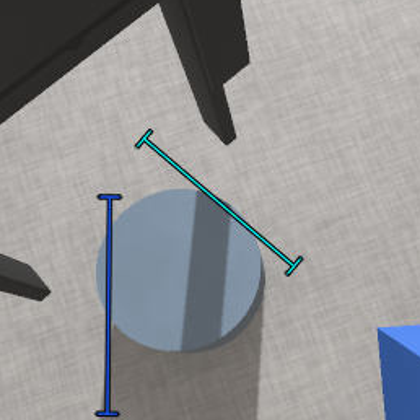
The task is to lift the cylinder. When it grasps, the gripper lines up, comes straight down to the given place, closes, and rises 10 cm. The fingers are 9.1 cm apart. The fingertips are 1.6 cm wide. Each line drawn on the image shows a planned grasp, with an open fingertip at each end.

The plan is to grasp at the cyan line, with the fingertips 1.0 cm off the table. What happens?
A finger catches its edge, and pushes it aside.
